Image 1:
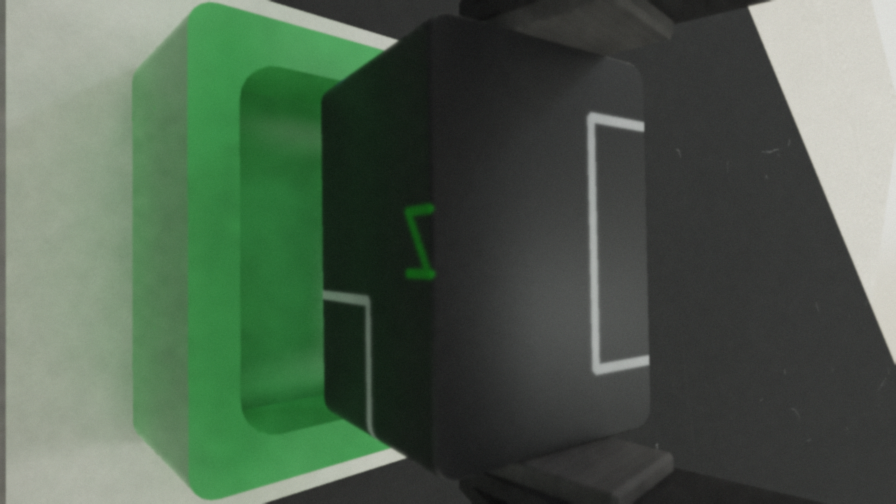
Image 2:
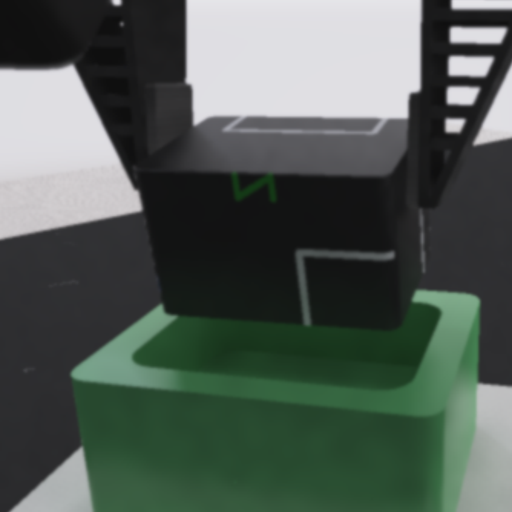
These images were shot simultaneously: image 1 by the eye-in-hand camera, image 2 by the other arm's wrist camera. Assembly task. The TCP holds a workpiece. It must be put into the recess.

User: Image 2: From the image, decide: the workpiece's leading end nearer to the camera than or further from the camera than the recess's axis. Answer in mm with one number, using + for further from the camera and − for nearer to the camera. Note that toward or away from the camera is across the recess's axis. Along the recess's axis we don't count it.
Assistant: 5
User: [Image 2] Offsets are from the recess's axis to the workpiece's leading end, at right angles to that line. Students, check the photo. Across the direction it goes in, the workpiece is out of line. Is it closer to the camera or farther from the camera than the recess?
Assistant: Farther
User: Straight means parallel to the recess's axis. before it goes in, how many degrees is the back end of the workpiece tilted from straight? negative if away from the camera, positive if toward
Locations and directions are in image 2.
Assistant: +7°
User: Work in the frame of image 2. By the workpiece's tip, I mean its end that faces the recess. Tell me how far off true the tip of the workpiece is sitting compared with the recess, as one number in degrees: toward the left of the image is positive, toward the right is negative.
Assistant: -4°
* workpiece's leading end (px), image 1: (422, 249)
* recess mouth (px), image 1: (362, 249)
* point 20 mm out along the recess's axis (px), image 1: (445, 249)
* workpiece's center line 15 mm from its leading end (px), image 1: (481, 247)
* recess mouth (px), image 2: (296, 331)
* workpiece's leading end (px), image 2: (304, 281)
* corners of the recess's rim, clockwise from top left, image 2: (118, 364), (215, 286), (446, 304), (408, 393)
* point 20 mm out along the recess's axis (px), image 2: (291, 232)
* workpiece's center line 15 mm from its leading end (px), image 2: (295, 210)
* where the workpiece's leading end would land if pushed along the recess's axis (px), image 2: (306, 320)
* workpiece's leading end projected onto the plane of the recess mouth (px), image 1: (390, 249)
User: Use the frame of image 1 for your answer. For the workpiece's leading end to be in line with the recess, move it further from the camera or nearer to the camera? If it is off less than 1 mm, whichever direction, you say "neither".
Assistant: nearer
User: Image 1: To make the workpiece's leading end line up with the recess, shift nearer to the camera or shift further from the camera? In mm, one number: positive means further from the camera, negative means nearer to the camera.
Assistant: -5
